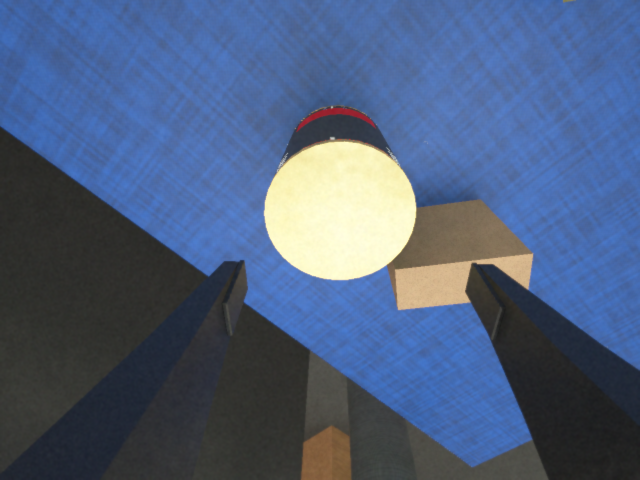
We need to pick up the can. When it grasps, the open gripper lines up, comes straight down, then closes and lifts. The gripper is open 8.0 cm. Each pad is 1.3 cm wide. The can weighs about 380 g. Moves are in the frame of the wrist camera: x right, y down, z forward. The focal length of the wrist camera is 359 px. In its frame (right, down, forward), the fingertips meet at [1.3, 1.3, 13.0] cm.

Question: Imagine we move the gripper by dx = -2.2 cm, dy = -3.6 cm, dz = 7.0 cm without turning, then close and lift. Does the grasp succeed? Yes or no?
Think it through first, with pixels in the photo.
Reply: Open fingertips: [233, 198] and [376, 199]
Their height above the table: 8.3 cm
Way in: a finger hits the can at [384, 207].
Answer: No

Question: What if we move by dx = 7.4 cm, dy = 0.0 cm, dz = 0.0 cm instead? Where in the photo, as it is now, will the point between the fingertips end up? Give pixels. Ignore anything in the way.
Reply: [559, 275]

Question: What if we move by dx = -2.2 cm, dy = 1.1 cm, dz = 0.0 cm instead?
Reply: [297, 307]

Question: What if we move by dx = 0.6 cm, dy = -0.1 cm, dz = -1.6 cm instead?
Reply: [379, 277]

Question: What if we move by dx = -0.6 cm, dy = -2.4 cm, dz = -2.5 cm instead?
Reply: [345, 200]

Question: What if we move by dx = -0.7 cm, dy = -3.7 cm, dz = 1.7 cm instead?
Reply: [335, 180]

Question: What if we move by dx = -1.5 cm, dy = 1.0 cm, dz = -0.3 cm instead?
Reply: [314, 303]

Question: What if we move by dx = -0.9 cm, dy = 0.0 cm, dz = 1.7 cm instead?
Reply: [330, 271]
